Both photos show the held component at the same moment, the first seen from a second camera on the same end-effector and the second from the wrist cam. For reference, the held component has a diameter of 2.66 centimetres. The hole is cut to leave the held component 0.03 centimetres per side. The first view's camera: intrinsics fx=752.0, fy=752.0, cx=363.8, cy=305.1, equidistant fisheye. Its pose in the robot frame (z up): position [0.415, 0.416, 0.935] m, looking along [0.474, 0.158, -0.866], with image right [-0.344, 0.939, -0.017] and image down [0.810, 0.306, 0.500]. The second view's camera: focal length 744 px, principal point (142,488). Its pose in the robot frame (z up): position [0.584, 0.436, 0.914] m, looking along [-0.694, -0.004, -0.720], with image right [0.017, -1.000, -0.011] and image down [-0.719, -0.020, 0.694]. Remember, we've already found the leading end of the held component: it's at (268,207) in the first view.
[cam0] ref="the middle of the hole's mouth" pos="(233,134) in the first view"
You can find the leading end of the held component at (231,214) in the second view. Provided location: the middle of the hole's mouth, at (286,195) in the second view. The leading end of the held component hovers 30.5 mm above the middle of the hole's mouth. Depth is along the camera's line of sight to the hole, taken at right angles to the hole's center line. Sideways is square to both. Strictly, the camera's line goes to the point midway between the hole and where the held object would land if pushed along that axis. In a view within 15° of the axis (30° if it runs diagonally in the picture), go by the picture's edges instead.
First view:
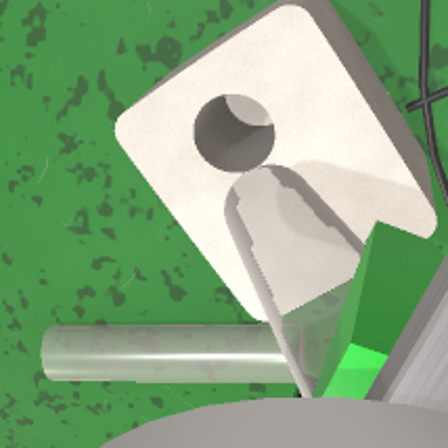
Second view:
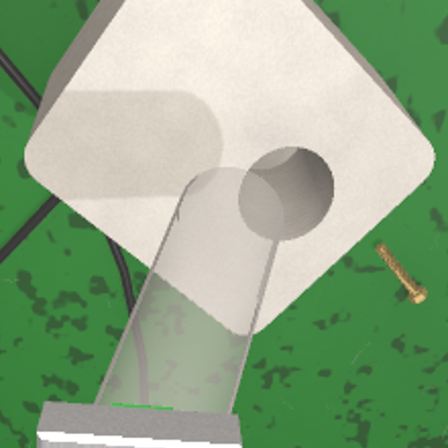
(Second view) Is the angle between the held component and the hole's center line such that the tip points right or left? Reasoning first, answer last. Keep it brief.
Tip at (231,214)
50 mm back along its center line: (182,353)
If it were straight, that would be at (249,321)
The difference has a component of 75.7 px left
At about 4.87 px/mm, that's 75.7 / 4.87 = 15.5 mm
Its back end leans asin(15.5 / 50) = 18° that way, so its tip points right
Answer: Right
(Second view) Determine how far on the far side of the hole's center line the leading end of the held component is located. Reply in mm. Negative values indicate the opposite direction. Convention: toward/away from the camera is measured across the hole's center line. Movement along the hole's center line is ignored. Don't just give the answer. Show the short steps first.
The second view: tip at (231,214), hole at (286,195)
The first view: tip at (268,207), hole at (233,134)
Let g be the gap along the axis, d the offset away from the second view's camera, and s the offset to the right in the second view
s ≈ -14.9 mm
In the second view it looks -0.9 mm out along the axis: 0.41 g + 0.91 d + 0.07 s = -0.9
In the first view it looks 13.3 mm out along the axis: 0.34 g - 0.78 d + 0.52 s = 13.3
Solving: g = 30.6 mm, d = -13.6 mm
Answer: -13.6
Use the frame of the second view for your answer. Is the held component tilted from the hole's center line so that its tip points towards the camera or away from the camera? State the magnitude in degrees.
Towards, 6°
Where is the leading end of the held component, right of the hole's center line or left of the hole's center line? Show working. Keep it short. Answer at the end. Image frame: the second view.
Tip at (231,214), hole at (286,195)
Gap along the axis ≈ 30.5 mm
Pushed straight in, it lands at (223,167)
Its miss has a component of 54.4 px left
Scale that way ≈ 3.66 px/mm
Offset = 54.4 / 3.66 = 14.9 mm
Answer: Left
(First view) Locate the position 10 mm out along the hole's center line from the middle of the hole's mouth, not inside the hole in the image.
(228,143)
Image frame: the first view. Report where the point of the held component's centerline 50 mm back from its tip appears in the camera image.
(307,266)
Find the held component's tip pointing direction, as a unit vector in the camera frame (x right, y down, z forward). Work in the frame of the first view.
[-0.29, -0.39, 0.87]
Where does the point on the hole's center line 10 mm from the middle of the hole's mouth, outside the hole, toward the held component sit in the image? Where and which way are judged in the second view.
(290,210)
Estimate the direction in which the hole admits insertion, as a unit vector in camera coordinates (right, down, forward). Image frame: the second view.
[0.01, -0.69, 0.72]
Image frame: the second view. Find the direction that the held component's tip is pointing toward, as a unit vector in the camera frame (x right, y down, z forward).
[0.27, -0.79, 0.54]
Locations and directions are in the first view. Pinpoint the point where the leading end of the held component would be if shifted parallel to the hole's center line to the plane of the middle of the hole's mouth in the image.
(280,172)
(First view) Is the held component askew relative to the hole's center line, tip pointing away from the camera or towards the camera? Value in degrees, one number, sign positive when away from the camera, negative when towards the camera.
13
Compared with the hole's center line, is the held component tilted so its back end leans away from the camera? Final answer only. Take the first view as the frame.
No
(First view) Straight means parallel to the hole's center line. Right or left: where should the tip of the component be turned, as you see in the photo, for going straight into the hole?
right
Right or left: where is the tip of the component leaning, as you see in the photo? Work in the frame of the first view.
left
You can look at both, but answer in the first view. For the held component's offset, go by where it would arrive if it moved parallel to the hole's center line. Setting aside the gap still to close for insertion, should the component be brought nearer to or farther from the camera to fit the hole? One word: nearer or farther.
nearer
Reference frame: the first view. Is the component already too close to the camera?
No
